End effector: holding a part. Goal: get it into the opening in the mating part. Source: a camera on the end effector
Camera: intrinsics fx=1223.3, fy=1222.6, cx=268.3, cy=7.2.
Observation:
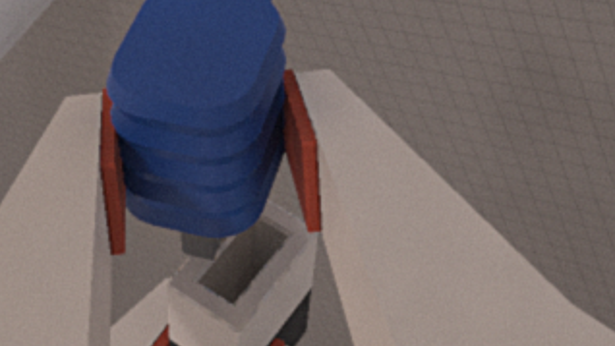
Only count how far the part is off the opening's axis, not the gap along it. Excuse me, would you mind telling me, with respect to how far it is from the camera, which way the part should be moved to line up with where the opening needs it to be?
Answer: Nearer the camera
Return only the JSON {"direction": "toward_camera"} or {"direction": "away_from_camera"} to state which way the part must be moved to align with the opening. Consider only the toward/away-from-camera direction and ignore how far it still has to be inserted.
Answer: {"direction": "toward_camera"}
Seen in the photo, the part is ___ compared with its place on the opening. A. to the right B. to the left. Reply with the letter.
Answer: B
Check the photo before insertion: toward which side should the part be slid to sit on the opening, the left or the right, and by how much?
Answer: The right, 4.2 mm
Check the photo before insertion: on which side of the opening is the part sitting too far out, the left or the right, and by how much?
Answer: The left, 4.2 mm
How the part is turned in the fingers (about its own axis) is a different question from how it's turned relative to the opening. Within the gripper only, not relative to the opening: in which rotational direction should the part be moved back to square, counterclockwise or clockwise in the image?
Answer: Counterclockwise
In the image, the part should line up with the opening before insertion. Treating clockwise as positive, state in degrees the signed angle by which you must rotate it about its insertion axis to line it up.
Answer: +19°
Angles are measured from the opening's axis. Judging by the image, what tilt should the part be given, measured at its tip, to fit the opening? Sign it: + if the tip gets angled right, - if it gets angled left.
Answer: -3°
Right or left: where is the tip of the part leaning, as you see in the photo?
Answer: right
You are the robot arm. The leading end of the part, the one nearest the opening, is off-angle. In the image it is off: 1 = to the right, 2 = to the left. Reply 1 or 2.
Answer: 1
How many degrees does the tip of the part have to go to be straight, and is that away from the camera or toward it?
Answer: 5°, away from the camera
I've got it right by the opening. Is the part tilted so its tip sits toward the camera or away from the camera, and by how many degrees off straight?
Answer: Tip toward the camera, 5°
